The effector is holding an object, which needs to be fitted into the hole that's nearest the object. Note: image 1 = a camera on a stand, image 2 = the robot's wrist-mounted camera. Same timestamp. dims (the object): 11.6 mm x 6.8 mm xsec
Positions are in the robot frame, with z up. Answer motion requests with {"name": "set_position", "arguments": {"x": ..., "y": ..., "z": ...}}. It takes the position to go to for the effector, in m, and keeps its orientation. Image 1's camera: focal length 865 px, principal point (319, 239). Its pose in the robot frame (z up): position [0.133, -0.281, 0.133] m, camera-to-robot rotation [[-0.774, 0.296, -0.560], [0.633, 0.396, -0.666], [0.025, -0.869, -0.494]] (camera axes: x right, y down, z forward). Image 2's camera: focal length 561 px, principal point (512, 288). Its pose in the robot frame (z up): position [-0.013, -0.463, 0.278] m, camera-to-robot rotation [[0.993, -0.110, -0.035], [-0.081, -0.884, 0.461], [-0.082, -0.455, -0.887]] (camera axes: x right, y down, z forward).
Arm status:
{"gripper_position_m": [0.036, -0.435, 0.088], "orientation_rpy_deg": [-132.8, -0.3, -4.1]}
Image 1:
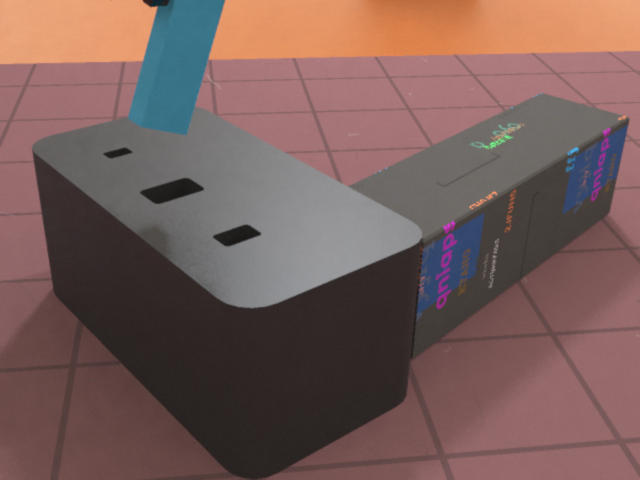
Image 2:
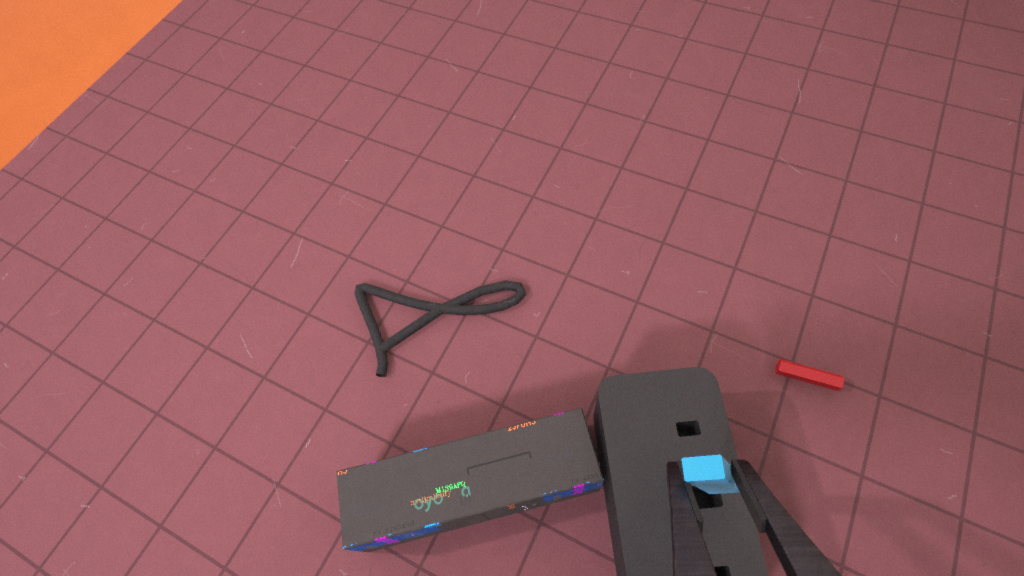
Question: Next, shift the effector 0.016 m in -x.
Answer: {"name": "set_position", "arguments": {"x": 0.020, "y": -0.435, "z": 0.088}}

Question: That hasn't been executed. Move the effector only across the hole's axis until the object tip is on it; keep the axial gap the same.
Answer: {"name": "set_position", "arguments": {"x": 0.032, "y": -0.437, "z": 0.088}}

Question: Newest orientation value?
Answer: [-132.8, -0.3, -4.1]
